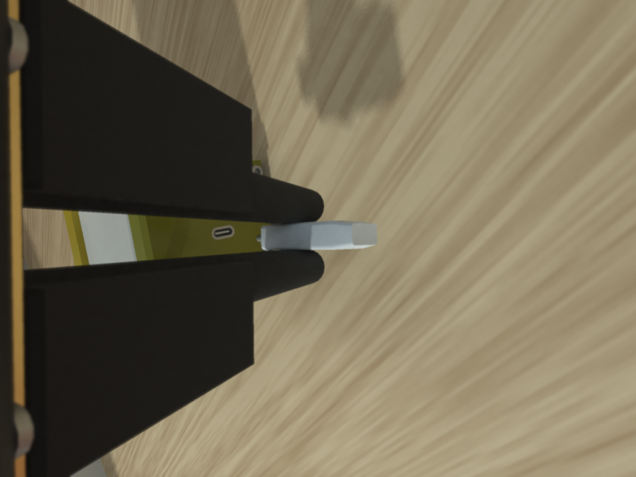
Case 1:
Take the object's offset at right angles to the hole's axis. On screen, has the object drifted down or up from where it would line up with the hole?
Down
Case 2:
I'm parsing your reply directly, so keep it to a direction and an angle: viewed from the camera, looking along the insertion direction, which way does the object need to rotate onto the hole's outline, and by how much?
counterclockwise 10°
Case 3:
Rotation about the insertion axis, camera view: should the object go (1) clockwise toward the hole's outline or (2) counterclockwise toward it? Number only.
2
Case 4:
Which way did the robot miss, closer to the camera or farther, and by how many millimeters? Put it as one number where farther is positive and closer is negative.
-1 mm
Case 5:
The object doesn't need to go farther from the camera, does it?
Yes, it does.
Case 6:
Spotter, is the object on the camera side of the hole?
Yes
